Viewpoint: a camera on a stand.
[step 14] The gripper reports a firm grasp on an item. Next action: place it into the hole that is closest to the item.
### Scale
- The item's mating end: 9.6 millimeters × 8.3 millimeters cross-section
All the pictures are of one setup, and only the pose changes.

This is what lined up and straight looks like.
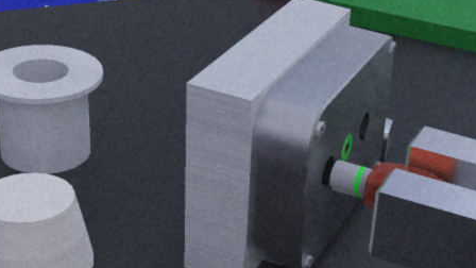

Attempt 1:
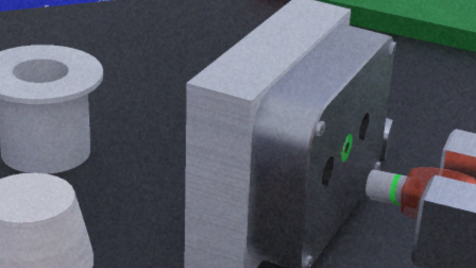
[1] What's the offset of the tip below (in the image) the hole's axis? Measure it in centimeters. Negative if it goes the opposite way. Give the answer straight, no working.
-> 0.0
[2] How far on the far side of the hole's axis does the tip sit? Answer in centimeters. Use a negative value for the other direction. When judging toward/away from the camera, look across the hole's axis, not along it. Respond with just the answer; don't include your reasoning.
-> 0.0
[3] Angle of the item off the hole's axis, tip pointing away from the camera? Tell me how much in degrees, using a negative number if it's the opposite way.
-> +3

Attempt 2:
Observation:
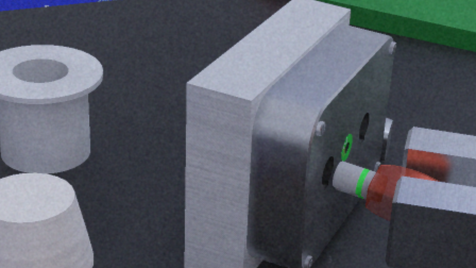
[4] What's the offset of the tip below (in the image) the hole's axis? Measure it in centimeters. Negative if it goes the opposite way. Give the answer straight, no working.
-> 0.0
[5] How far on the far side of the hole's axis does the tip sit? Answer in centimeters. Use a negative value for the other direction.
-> 0.0
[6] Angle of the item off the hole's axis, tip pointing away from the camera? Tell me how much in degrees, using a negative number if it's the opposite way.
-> -2

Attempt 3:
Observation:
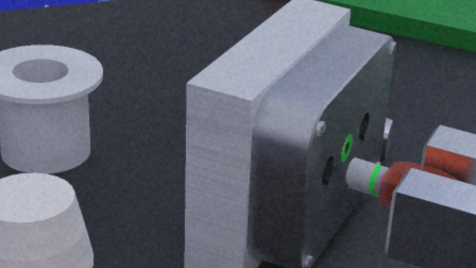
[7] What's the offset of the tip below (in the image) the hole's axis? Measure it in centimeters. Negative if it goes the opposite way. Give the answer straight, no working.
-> -0.2
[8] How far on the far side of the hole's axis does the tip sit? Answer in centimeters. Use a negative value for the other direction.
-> -0.2
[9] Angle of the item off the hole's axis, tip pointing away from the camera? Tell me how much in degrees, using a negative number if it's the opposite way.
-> +3
